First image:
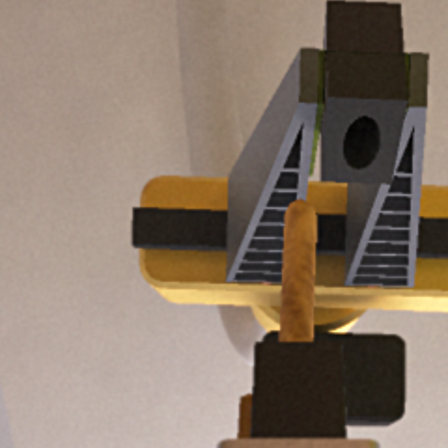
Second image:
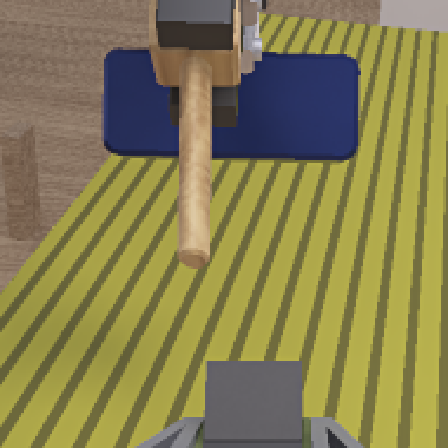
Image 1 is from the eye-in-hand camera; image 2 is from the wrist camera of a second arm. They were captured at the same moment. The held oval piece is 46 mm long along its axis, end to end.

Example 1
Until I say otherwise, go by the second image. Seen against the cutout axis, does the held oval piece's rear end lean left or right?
Left
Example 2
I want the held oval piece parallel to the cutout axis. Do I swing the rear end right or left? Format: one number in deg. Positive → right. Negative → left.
2
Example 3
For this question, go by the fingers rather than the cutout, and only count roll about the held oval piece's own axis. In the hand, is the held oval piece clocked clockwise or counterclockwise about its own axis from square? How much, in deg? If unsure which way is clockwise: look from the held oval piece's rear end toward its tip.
0°
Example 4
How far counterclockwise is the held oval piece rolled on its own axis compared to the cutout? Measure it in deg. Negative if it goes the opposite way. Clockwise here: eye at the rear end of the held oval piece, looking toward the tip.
2
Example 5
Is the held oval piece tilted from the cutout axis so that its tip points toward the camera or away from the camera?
Away
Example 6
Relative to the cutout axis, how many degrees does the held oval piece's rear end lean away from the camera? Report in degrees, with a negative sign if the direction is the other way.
-7
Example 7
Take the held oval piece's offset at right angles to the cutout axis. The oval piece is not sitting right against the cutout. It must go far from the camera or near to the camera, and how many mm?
Near to the camera, by 3.9 mm.
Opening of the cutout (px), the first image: (361, 143)
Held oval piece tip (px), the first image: (300, 216)
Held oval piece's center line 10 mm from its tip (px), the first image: (298, 274)
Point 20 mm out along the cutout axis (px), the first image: (364, 237)
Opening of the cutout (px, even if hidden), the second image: (257, 378)
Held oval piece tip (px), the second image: (193, 261)
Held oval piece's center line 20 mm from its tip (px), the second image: (195, 138)
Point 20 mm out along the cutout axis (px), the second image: (259, 248)
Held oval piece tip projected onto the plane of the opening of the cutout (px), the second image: (188, 383)
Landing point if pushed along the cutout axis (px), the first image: (301, 126)
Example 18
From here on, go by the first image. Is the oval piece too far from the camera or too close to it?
Too close to the camera, by 3.9 mm.
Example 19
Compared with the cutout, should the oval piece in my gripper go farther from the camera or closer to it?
It should go farther from the camera.
